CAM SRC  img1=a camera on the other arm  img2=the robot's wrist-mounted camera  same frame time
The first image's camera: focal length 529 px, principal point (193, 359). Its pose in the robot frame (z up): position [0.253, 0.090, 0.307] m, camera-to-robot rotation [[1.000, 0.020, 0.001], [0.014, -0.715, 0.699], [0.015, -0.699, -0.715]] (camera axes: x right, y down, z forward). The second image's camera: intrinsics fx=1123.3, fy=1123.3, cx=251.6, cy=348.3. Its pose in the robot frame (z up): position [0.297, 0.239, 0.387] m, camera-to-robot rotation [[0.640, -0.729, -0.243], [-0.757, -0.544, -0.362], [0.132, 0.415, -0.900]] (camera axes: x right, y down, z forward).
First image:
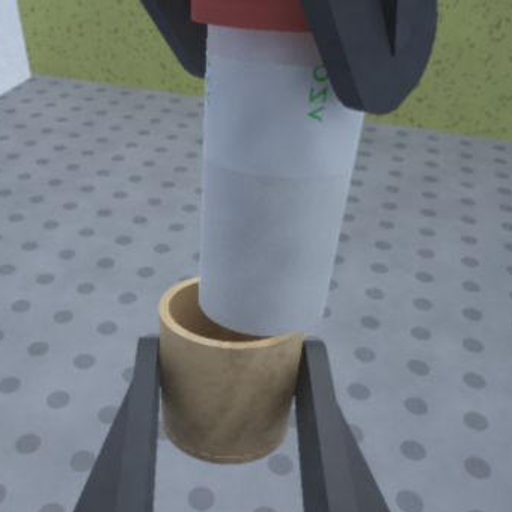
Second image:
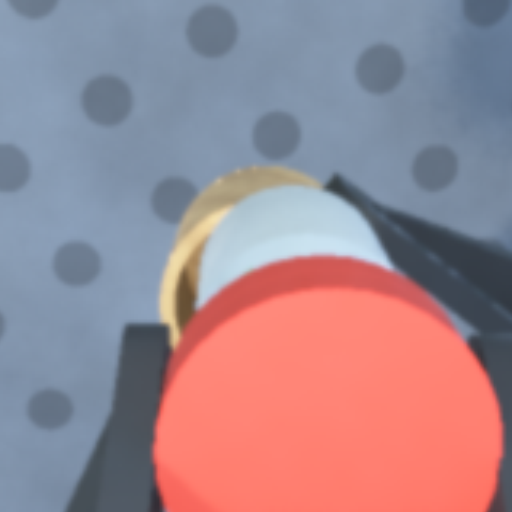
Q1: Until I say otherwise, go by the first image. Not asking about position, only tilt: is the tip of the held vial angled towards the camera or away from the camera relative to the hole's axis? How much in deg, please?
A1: 1.6° away
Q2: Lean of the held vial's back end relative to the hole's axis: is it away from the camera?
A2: No
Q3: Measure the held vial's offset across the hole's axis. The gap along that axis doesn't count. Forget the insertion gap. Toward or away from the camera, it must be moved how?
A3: Toward the camera
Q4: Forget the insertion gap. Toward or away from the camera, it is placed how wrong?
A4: Too far away from the camera
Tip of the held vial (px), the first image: (260, 304)
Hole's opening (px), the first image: (232, 307)
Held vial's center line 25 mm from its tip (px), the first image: (273, 192)
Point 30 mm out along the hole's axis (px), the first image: (241, 166)
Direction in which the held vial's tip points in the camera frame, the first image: [-0.02, 0.80, 0.60]
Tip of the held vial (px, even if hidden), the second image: (291, 274)
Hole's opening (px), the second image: (266, 306)
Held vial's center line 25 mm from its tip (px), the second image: (301, 325)
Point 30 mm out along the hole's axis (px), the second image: (268, 372)
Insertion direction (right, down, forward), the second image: [0.01, -0.31, 0.95]
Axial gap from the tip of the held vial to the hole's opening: 0.5 mm
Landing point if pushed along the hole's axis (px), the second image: (291, 274)
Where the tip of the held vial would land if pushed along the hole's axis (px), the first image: (260, 306)
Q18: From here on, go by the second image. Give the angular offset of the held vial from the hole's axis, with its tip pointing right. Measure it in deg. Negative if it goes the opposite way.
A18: -1.5
